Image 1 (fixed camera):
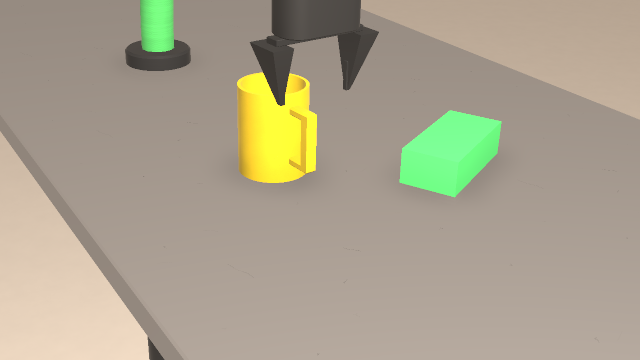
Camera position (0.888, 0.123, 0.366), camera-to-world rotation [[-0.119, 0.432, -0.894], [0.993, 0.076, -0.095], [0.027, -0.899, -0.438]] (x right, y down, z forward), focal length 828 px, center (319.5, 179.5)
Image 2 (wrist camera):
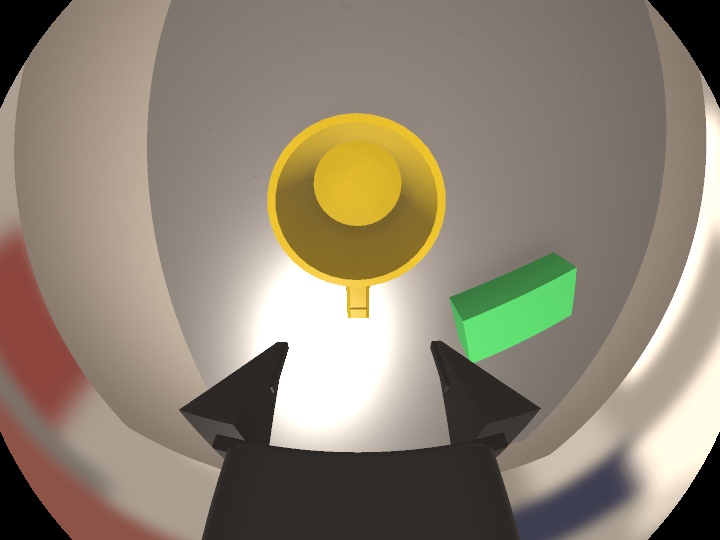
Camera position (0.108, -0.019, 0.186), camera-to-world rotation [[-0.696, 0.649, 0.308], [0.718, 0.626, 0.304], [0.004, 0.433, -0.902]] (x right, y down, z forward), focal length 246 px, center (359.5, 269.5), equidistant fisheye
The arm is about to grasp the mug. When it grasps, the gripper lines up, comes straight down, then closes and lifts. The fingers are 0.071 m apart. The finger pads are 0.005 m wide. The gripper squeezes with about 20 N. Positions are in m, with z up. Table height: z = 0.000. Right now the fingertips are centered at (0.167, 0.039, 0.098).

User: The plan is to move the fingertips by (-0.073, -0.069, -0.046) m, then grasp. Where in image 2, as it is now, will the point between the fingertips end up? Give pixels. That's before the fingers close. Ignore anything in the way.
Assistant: (361, 128)

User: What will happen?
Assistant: It slips out as the fingers close.

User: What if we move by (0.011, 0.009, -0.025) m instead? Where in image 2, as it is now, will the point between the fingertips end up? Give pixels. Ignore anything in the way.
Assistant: (357, 335)

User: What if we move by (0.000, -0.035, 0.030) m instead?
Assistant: (285, 351)
